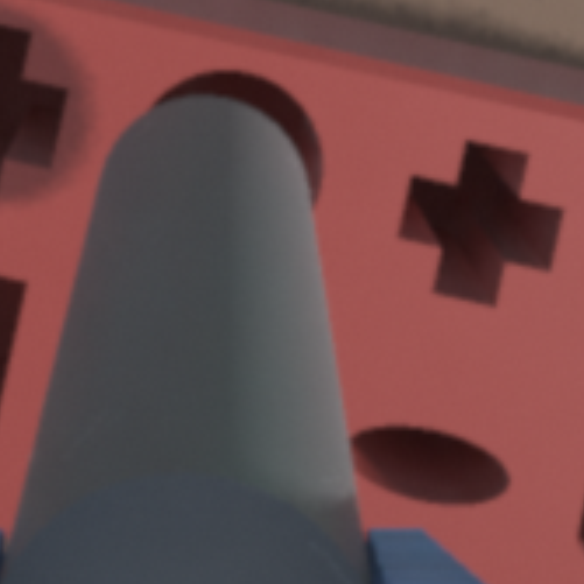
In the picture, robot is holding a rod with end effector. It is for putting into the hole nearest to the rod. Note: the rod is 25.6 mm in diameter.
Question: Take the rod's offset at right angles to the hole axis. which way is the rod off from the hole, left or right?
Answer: left
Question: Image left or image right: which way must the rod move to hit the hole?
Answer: Image right
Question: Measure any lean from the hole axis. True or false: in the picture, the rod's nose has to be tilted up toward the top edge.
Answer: False
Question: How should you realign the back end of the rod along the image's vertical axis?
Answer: Tilt it up
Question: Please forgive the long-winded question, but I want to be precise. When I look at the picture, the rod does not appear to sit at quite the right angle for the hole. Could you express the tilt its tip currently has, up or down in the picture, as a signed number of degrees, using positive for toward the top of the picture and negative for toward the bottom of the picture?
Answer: +5°
